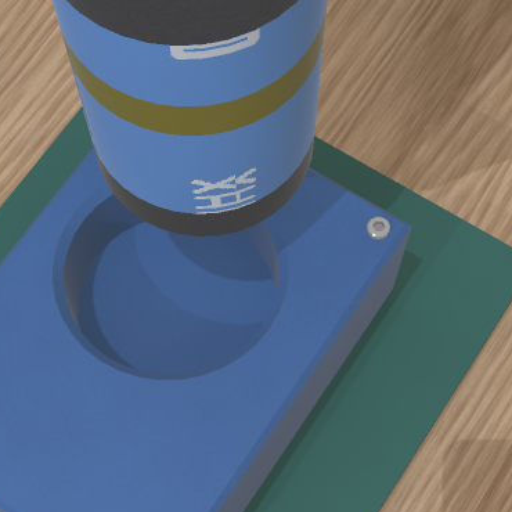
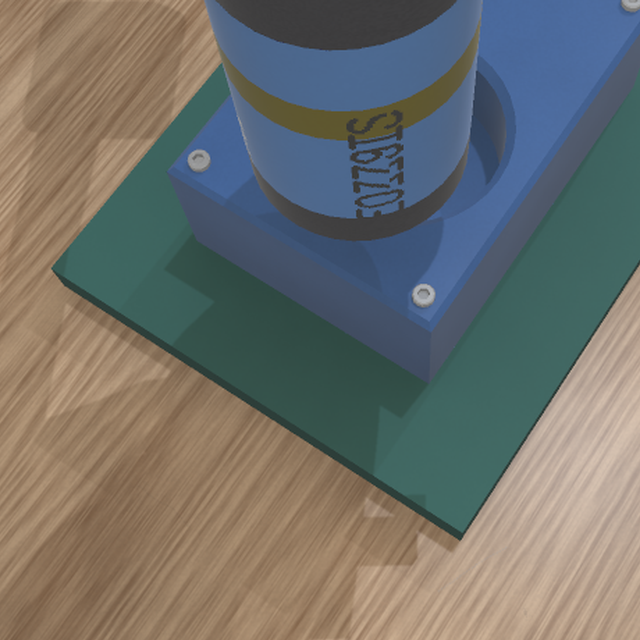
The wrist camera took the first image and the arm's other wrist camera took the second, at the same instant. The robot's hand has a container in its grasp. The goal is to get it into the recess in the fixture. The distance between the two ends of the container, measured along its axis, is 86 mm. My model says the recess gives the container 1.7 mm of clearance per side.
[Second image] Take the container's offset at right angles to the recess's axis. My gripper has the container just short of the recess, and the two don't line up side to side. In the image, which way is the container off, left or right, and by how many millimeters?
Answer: Left, 9.3 mm
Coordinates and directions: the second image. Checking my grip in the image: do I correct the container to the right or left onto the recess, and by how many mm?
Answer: Right, 9.3 mm
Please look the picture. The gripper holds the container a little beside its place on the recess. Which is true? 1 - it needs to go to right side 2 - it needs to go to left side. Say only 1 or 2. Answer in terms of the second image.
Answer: 1
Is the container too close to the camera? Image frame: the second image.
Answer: Yes.
